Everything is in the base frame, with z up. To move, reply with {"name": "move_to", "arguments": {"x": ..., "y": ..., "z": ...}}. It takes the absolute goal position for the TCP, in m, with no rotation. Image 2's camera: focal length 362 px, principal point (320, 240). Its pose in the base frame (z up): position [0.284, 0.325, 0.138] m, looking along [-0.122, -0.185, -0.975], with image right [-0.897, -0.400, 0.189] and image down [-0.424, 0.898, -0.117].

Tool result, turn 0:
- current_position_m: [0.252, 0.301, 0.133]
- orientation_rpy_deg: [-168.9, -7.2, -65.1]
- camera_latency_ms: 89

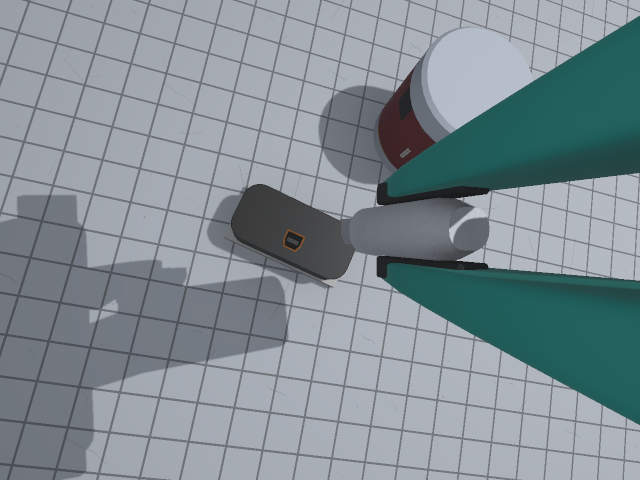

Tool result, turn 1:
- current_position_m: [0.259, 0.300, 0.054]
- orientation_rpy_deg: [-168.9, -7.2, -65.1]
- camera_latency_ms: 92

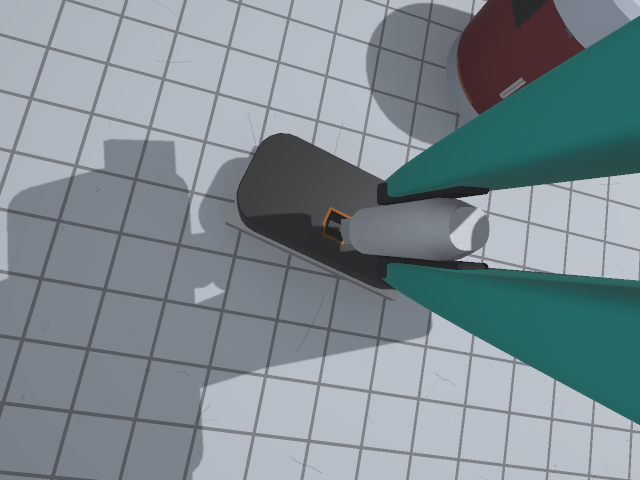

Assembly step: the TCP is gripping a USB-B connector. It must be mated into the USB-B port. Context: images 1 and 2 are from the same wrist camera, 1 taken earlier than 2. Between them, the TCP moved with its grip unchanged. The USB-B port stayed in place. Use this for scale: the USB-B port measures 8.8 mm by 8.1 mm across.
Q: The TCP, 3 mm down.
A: {"name": "move_to", "arguments": {"x": 0.259, "y": 0.300, "z": 0.051}}

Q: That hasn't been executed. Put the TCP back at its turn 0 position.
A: {"name": "move_to", "arguments": {"x": 0.252, "y": 0.301, "z": 0.133}}

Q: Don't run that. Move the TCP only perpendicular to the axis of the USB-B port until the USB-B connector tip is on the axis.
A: {"name": "move_to", "arguments": {"x": 0.262, "y": 0.298, "z": 0.054}}
